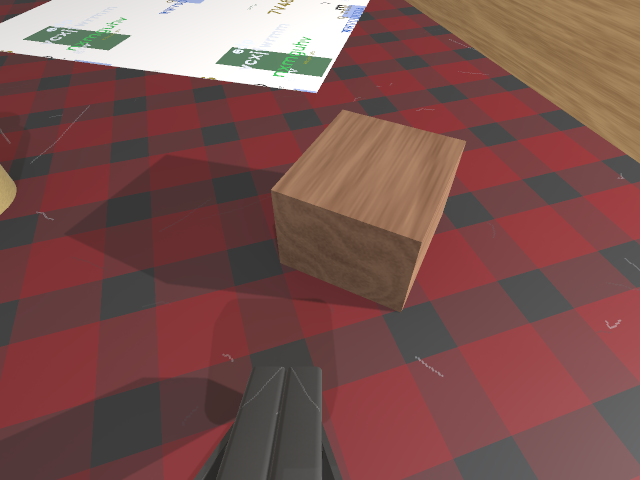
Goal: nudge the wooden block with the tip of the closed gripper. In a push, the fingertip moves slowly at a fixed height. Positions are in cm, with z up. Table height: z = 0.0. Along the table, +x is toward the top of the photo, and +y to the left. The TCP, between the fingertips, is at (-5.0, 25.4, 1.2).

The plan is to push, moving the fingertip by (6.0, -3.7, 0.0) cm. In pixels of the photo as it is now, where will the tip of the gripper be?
(391, 229)

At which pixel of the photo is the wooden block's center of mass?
(369, 204)

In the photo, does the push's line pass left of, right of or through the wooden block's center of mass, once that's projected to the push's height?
Right of it

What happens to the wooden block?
It slides, and turns counterclockwise by about 30° (seen from above).
